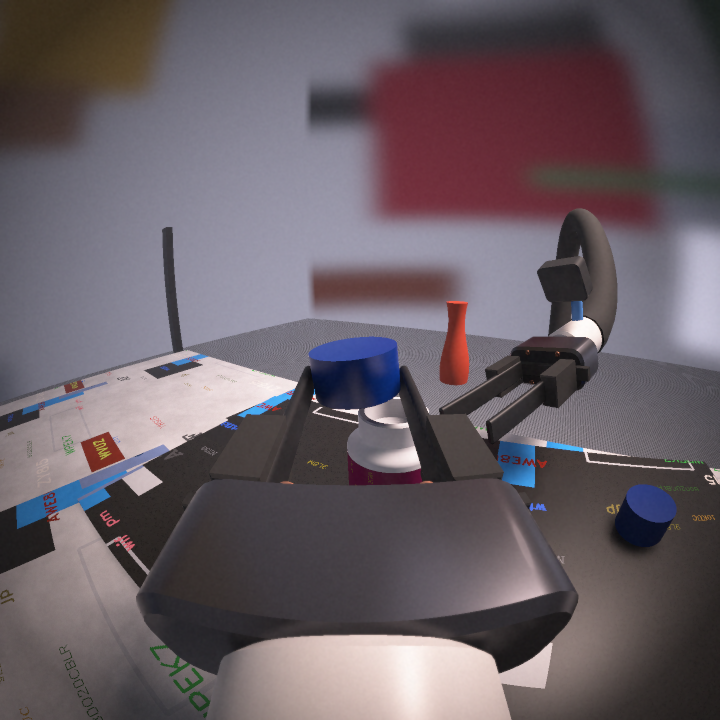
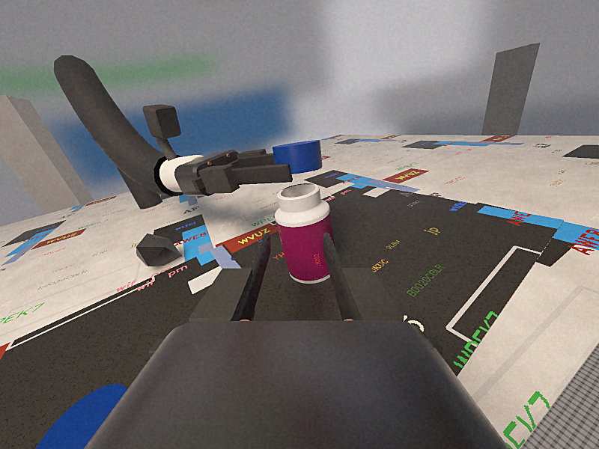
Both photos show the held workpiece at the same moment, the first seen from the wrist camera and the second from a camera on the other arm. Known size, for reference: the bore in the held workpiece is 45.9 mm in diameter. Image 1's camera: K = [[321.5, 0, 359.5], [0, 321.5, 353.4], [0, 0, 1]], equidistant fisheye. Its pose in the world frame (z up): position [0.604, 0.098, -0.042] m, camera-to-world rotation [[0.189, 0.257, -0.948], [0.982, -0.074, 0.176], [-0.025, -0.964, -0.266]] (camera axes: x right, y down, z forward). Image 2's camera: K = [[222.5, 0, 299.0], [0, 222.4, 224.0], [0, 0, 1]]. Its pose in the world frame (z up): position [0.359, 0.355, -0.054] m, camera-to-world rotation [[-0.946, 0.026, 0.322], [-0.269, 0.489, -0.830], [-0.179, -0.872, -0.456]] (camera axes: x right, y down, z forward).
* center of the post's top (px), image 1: (393, 410)
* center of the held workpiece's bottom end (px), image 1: (358, 391)
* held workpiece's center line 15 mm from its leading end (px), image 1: (355, 366)
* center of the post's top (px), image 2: (297, 190)
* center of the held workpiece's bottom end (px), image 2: (299, 169)
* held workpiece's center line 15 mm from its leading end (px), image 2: (297, 154)
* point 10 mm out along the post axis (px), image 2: (296, 181)
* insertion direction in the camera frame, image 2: [0.18, 0.87, 0.46]
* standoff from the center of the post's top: 15.6 mm
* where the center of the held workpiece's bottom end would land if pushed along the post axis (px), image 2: (302, 183)
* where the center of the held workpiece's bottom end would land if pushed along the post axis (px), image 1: (358, 415)
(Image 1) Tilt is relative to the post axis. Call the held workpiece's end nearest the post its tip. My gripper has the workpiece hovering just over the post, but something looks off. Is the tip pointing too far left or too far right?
Too far right.
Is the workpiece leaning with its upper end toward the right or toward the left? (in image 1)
Its upper end is leaning toward the left.
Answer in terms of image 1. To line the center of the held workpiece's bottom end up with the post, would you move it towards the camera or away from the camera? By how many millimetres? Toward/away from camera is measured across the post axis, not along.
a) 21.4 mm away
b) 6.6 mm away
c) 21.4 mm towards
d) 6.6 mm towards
b
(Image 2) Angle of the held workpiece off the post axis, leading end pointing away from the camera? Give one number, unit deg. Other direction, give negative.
-4.5
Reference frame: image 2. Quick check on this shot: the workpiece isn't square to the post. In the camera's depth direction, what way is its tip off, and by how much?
Toward the camera, 4.5°
